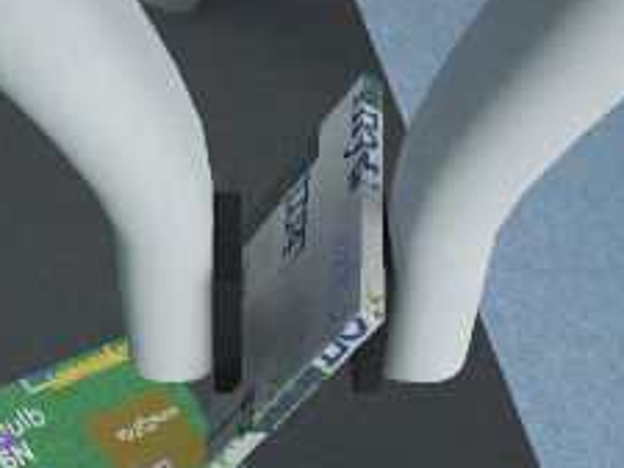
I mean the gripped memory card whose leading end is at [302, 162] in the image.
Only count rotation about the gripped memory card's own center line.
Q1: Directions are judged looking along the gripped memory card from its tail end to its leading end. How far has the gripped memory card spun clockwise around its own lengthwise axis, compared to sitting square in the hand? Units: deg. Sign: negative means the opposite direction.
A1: 31
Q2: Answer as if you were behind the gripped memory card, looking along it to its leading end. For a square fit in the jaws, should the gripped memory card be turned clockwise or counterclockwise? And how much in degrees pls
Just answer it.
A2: 31 degrees counterclockwise
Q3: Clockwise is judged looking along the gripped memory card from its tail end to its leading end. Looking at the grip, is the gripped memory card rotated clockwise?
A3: yes
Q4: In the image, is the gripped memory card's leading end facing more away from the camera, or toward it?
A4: away
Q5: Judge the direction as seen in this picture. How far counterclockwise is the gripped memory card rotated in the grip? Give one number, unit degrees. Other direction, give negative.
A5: -31
